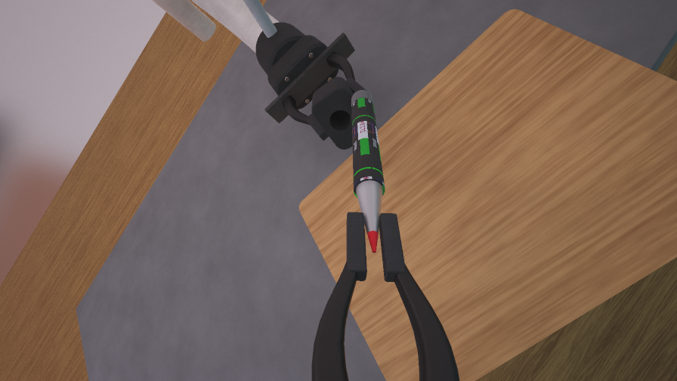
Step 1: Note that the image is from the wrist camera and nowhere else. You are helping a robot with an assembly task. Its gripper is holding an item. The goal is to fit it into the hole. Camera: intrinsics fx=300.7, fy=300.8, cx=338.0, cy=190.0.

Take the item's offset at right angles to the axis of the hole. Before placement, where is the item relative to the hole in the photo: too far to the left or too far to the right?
It's too far to the right.

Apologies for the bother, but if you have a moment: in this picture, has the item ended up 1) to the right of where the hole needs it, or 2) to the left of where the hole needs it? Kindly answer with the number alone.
1

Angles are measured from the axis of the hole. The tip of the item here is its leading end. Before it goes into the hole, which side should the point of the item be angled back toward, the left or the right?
It should be angled back toward the left.

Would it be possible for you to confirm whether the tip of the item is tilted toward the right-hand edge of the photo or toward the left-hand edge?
It is tilted toward the right-hand edge.

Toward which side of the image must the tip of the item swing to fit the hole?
Left

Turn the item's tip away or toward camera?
away

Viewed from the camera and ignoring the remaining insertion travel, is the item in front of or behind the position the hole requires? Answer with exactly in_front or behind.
in_front

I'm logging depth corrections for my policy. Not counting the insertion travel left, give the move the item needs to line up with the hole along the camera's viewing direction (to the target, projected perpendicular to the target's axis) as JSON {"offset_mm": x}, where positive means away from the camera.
{"offset_mm": 15.0}
